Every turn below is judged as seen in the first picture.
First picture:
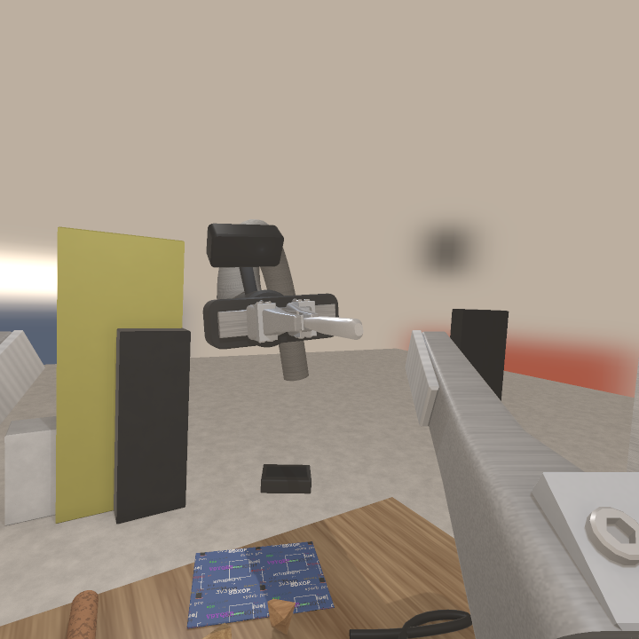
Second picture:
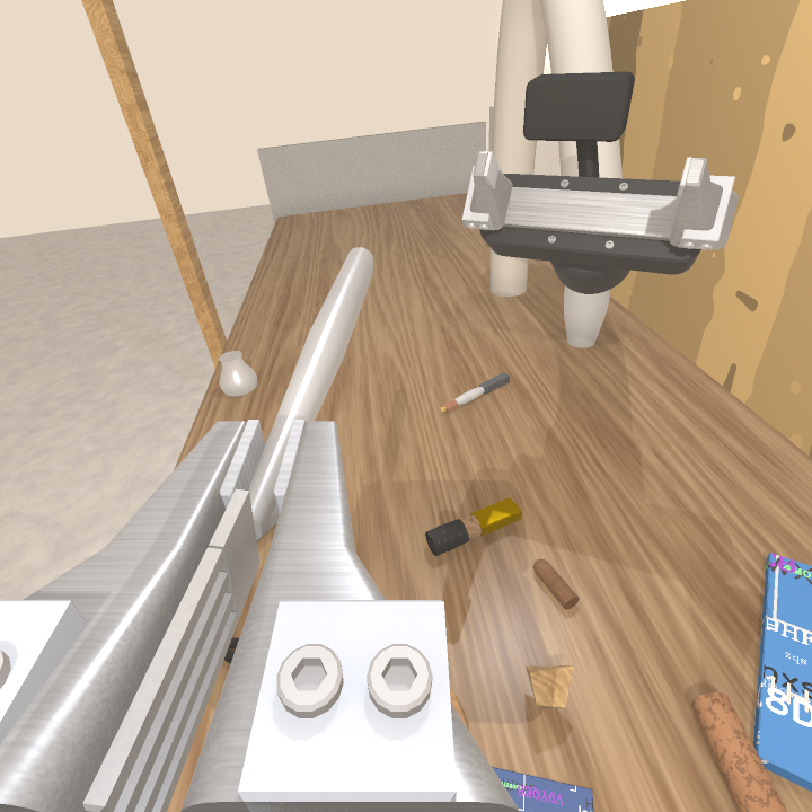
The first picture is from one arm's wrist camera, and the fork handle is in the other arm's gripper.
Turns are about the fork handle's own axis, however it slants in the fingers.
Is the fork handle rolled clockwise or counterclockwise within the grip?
counterclockwise
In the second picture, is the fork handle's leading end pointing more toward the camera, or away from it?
away
